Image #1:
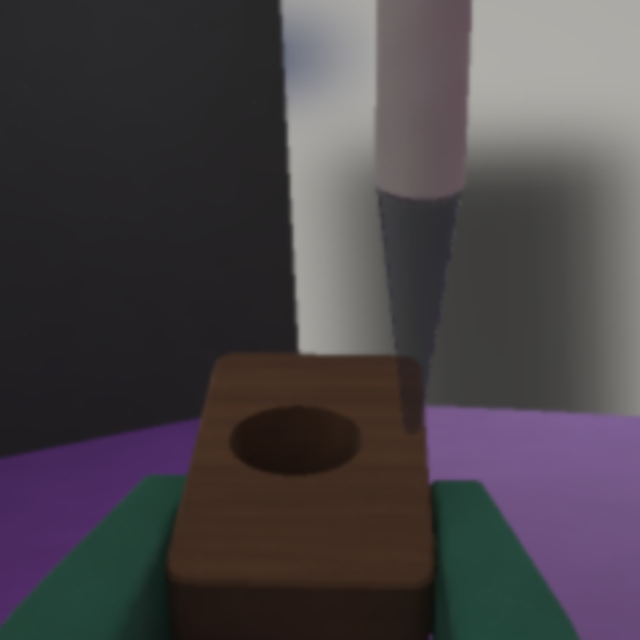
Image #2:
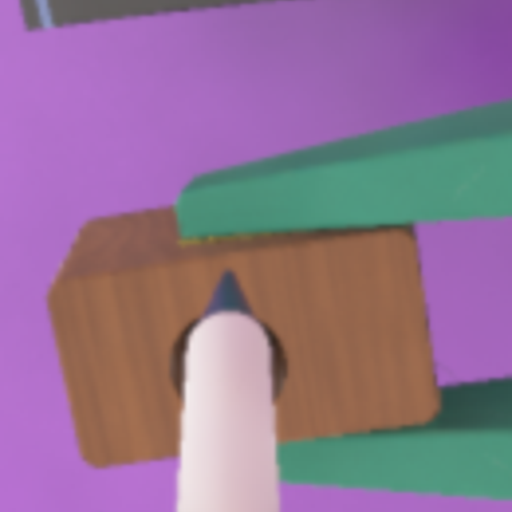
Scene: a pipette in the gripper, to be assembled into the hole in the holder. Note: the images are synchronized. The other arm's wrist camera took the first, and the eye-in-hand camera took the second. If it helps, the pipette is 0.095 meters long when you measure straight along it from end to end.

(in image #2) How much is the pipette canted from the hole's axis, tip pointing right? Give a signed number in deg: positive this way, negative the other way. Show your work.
Tip at (228, 275)
50 mm back along its center line: (228, 409)
If it were straight, that would be at (201, 410)
The difference has a component of 26.0 px right
At about 9.56 px/mm, that's 26.0 / 9.56 = 2.7 mm
Its rear end leans asin(2.7 / 50) = 3° that way, so its tip points left
=> -3
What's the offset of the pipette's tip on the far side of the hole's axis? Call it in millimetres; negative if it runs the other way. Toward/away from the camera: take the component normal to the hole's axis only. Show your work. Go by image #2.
Image #2: tip at (228, 275), hole at (228, 367)
Image #1: tip at (411, 430), hole at (295, 439)
Let g be the gap along the axis, d the offset away from image #2's camera, and s the offset to the right in image #2
s ≈ -2.1 mm
In image #2 it looks -11.9 mm out along the axis: 0.34 g + 0.94 d + 0.01 s = -11.9
In image #1 it looks 0.8 mm out along the axis: 0.85 g + 0.21 d - 0.48 s = 0.8
Solving: g = 3.2 mm, d = -13.8 mm
=> -13.8
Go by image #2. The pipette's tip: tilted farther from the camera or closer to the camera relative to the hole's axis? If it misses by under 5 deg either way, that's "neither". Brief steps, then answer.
Tip at (228, 275)
50 mm back along its center line: (228, 409)
If it were straight, that would be at (201, 410)
The difference has a component of 6.0 px closer to the camera
At about 8.92 px/mm, that's 6.0 / 8.92 = 0.7 mm
Its rear end leans asin(0.7 / 50) = 1° that way, so its tip points farther from the camera
=> neither
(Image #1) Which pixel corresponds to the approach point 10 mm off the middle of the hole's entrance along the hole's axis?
(294, 365)
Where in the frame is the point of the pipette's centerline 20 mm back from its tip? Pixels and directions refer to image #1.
(416, 276)
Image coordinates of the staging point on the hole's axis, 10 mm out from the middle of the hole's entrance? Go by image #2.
(223, 392)
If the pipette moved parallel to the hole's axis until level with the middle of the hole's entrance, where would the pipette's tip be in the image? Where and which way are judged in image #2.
(230, 268)
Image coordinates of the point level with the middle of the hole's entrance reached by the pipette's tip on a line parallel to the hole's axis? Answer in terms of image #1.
(410, 452)
